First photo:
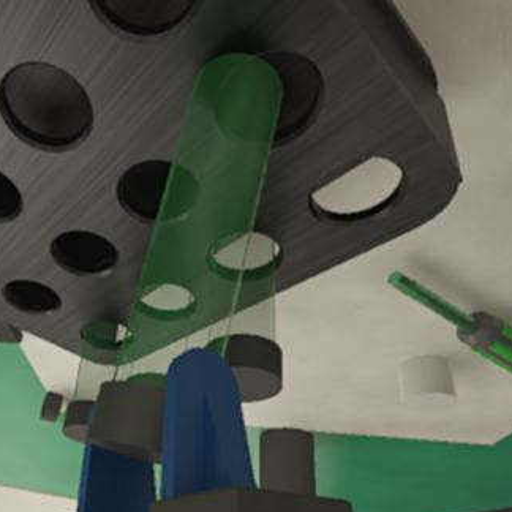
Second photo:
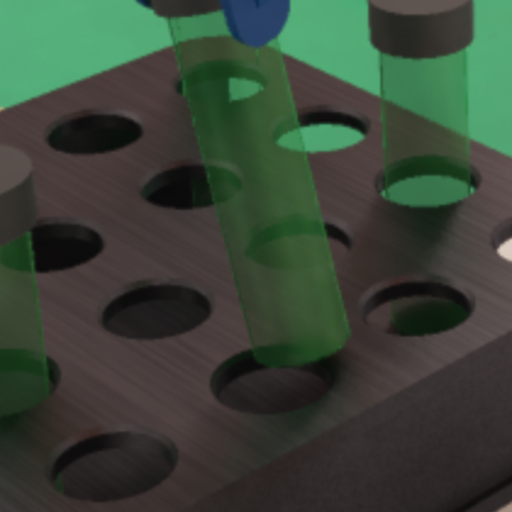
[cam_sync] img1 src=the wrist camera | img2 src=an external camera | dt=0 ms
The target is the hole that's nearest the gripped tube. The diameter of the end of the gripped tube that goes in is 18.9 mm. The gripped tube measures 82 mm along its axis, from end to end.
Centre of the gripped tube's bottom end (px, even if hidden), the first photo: (238, 89)
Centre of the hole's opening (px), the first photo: (267, 104)
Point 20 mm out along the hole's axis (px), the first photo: (267, 167)
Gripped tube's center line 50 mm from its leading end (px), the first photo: (186, 296)
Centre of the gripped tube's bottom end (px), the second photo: (303, 348)
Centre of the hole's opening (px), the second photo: (272, 378)
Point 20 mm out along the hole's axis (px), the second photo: (265, 288)
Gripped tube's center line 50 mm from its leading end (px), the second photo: (242, 106)
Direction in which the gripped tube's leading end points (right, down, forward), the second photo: [0.20, 0.94, 0.27]
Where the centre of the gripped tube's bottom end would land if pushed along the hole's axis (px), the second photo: (304, 358)
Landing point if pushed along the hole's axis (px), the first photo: (238, 82)
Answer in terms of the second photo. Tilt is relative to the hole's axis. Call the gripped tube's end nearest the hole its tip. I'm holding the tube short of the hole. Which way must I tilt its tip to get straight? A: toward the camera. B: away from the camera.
B
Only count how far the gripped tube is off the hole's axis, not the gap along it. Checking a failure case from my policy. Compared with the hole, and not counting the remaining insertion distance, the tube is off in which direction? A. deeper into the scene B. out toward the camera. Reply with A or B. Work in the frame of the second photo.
A
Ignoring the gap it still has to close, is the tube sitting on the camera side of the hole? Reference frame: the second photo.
No
